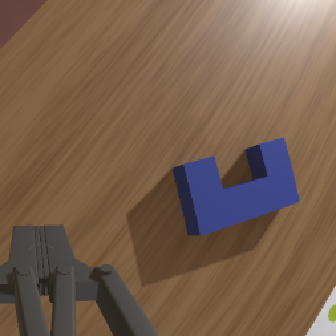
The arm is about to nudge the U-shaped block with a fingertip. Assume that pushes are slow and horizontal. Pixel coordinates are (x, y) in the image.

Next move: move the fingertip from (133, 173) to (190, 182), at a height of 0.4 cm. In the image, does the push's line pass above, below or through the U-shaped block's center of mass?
Through it

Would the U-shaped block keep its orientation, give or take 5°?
Yes
